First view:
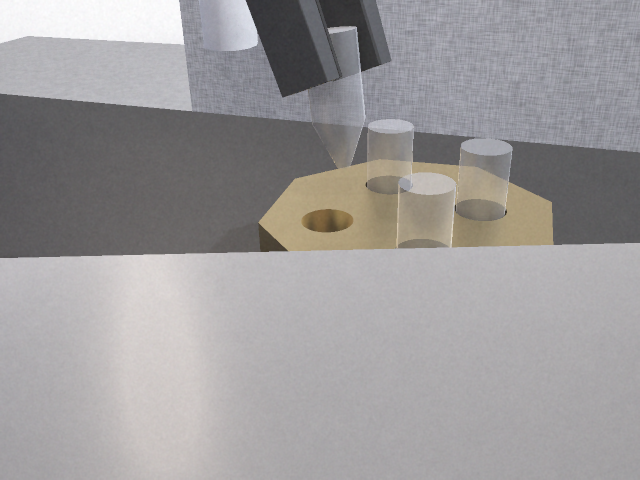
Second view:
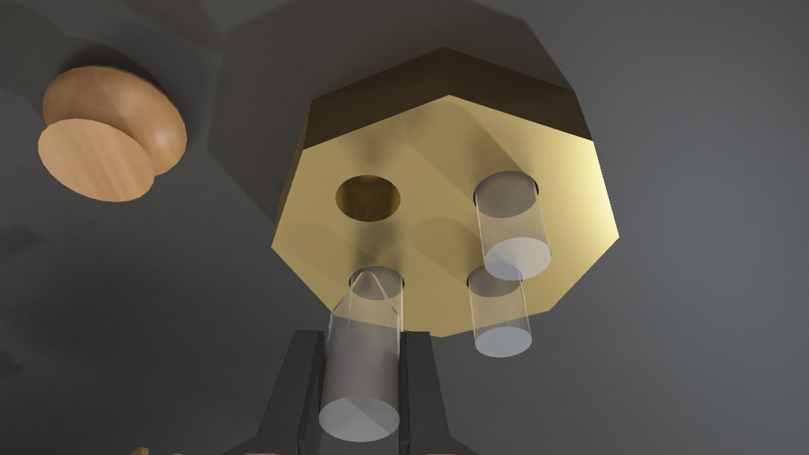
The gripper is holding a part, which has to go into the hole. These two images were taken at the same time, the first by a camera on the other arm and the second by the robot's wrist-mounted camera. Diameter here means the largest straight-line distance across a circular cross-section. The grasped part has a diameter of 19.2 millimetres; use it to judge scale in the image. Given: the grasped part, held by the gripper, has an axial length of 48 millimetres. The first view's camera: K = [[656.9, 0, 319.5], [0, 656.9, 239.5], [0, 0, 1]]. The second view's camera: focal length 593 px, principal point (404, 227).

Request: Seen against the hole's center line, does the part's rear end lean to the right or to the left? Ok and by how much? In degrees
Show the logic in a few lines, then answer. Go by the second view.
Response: Tip at (367, 277)
30 mm back along its center line: (362, 357)
If it were straight, that would be at (363, 366)
The difference has a component of 1.3 px to the left
At about 3.81 px/mm, that's 1.3 / 3.81 = 0.3 mm
Its rear end leans asin(0.3 / 30) = 1° that way, so its tip points to the right
Answer: 1° left
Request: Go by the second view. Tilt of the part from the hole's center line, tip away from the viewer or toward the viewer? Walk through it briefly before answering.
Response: If it were straight, the part would be seen about 52° from end-on
It's seen about 44° from end-on
Its rear end leans 52 - 44 = 8° toward the viewer, so its tip points away from the viewer
Answer: away
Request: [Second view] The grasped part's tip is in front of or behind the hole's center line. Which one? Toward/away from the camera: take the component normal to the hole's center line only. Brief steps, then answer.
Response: The second view: tip at (367, 277), hole at (368, 199)
The first view: tip at (343, 166), hole at (327, 220)
Let g be the gap along the axis, d the offset away from the second view's camera, and s the offset to the right in the second view
s ≈ 0.7 mm
In the second view it looks 23.2 mm out along the axis: 0.7 g + 0.72 d = 23.2
In the first view it looks 19.5 mm out along the axis: 0.9 g - 0.31 d + 0.31 s = 19.5
Solving: g = 24.4 mm, d = 8.5 mm
Answer: behind
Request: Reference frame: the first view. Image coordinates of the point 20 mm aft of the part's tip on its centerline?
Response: (337, 113)
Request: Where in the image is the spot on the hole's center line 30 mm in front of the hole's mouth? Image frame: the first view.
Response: (325, 147)
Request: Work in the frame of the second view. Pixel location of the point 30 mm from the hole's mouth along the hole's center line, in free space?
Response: (364, 273)
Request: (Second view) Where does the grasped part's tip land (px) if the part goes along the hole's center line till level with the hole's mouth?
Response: (369, 218)
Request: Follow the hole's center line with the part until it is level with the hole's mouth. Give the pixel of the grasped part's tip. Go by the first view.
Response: (344, 226)
